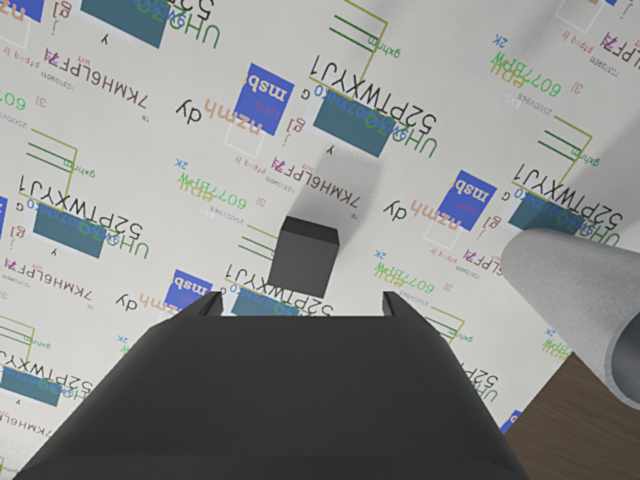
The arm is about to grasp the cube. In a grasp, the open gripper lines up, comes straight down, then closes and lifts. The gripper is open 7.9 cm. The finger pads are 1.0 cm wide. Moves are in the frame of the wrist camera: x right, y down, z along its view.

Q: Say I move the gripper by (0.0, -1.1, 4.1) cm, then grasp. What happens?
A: The fingers miss it, and close on air.

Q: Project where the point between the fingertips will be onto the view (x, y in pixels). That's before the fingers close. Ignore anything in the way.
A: (305, 270)
